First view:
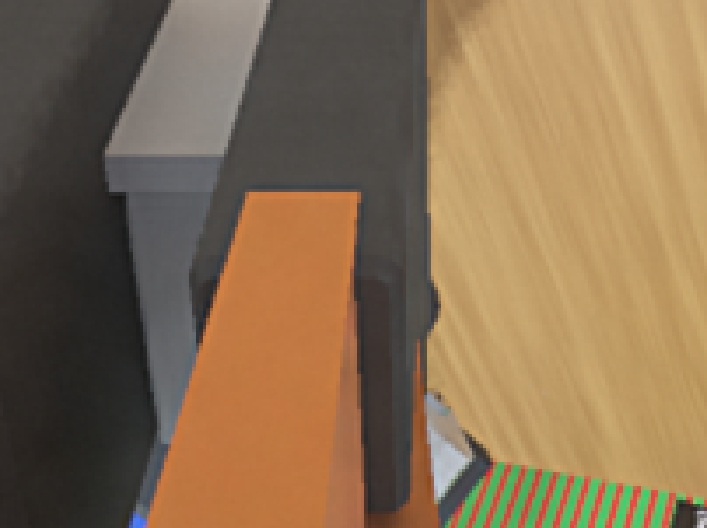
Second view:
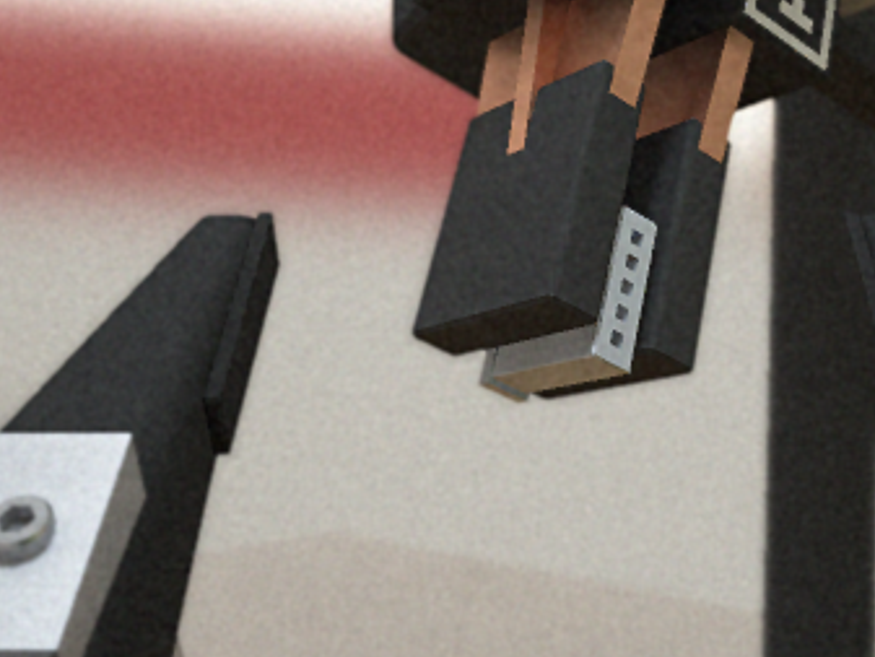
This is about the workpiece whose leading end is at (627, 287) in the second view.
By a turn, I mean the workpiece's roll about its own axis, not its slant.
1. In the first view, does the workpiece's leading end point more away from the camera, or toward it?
Away
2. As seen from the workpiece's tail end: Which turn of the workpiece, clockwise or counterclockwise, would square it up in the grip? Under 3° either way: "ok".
ok
